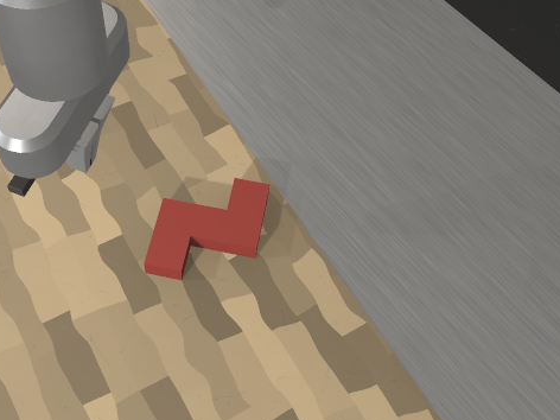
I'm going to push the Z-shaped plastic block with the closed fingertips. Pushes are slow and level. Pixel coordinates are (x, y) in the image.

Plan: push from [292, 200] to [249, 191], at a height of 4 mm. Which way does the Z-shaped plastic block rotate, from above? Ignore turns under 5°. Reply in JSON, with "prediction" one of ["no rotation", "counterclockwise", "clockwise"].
{"prediction": "counterclockwise"}
